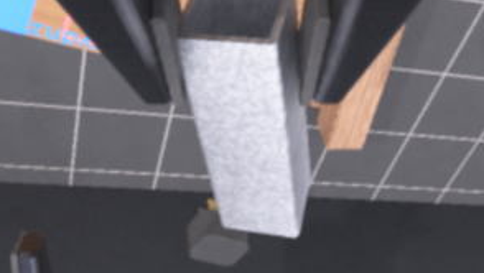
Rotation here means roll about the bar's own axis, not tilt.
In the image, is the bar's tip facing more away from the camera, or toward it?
away
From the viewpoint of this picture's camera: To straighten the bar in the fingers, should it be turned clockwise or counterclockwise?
counterclockwise
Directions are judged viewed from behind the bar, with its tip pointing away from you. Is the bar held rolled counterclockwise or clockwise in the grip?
clockwise
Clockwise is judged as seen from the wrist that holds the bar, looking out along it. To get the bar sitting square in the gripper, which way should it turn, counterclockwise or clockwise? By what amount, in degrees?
counterclockwise, 13°
